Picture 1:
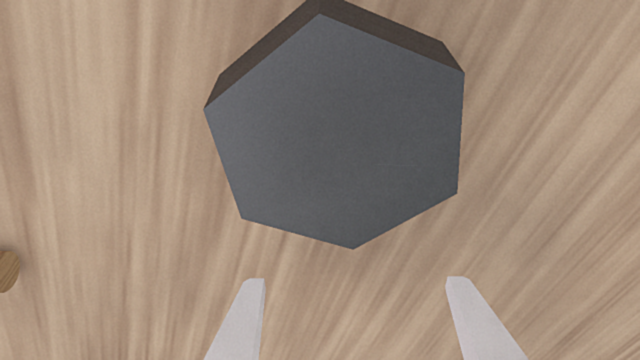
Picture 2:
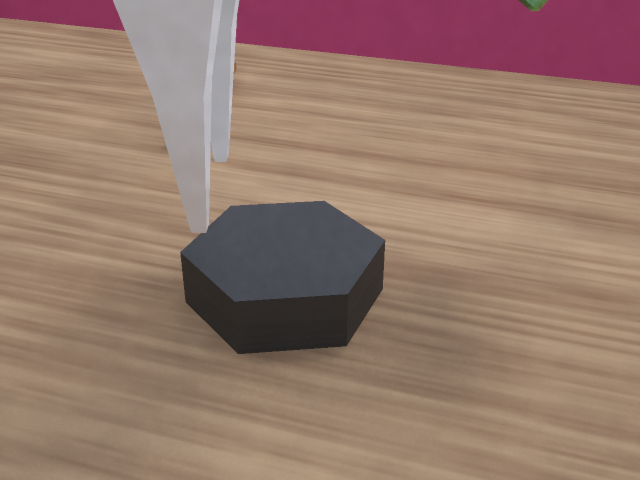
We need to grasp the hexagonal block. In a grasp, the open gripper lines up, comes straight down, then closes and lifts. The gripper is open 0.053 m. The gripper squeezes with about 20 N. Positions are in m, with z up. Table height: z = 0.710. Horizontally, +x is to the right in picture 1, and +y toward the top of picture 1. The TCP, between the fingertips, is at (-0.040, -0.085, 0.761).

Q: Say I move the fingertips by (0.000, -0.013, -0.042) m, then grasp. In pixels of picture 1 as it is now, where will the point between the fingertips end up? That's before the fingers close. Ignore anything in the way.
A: (346, 219)

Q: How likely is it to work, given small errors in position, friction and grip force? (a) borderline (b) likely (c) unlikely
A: c
